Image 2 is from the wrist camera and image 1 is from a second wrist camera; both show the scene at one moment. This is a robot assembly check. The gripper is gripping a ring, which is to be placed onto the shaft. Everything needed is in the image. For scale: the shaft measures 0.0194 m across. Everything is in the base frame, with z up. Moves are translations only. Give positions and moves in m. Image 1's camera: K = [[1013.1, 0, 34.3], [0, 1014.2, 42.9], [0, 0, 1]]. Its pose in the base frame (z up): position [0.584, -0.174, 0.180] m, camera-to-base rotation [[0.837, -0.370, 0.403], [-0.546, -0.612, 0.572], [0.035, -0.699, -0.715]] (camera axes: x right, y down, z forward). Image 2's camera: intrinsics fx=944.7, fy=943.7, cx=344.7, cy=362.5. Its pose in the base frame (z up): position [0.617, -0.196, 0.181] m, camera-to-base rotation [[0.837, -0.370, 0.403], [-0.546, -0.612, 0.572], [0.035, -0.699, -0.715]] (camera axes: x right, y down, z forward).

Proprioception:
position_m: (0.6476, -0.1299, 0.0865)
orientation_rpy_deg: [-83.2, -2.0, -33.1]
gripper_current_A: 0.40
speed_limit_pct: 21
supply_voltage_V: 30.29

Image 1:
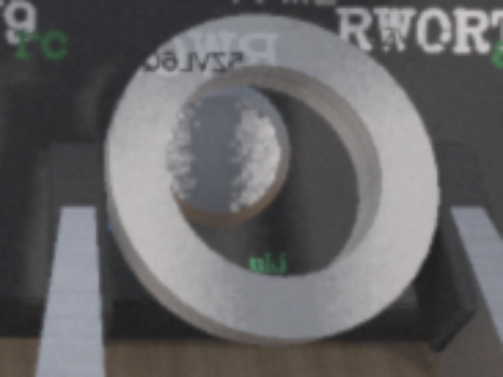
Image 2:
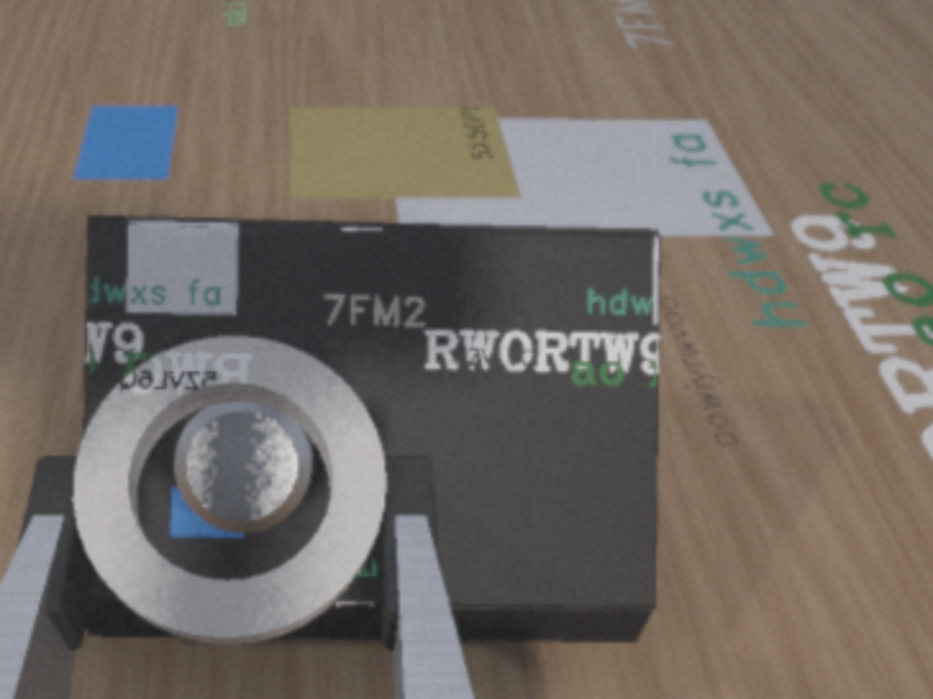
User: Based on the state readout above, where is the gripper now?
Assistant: (0.6476, -0.1299, 0.0865)

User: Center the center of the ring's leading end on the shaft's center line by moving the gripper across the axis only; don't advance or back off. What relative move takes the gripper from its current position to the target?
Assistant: (0.0002, 0.0012, 0.0011)

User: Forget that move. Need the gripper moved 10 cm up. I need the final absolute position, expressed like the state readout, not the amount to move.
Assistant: (0.6476, -0.1299, 0.1865)
